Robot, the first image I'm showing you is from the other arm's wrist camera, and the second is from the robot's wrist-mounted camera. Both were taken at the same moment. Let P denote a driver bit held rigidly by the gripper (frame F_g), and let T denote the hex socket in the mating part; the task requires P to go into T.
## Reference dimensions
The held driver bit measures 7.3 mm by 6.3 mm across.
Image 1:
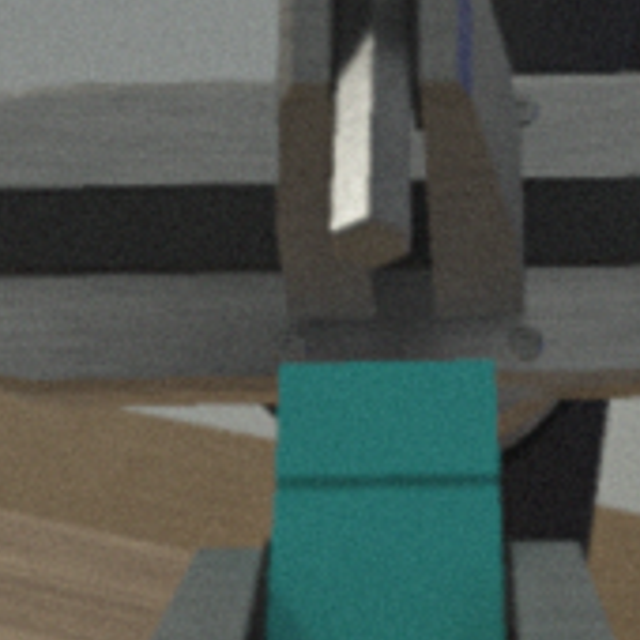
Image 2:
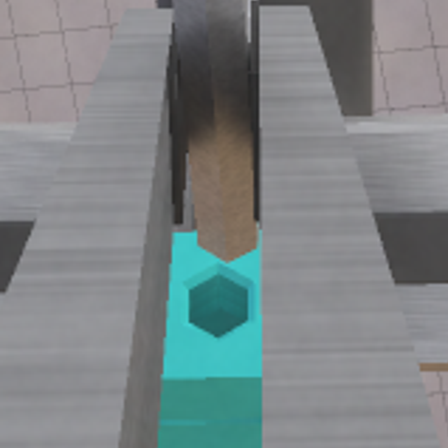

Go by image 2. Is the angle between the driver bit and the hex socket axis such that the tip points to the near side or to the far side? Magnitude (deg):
far side, 1°
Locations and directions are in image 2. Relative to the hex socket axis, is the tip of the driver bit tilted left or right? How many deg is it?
right, 1°
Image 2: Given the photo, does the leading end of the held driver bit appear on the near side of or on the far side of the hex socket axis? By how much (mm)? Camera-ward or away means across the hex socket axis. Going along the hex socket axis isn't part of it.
near side, 3 mm
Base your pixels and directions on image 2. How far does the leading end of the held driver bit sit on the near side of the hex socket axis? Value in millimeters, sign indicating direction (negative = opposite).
3
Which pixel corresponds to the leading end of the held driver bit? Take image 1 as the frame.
[370, 246]
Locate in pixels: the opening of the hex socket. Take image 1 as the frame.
[391, 423]
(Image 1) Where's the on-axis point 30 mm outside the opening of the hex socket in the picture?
[393, 129]
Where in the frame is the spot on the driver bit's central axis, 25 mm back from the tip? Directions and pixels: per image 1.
[376, 32]
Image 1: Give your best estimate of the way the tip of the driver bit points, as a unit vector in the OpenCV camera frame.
[0.00, 0.74, -0.68]
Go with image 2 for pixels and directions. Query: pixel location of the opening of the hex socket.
[217, 301]
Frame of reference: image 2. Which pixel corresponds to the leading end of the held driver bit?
[229, 232]
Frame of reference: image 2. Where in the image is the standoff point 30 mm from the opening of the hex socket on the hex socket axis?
[207, 151]
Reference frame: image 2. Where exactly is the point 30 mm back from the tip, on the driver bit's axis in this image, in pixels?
[215, 63]
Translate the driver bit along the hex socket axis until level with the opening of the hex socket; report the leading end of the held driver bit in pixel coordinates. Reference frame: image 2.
[234, 326]
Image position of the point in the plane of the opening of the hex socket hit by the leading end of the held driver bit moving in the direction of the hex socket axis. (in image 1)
[367, 444]
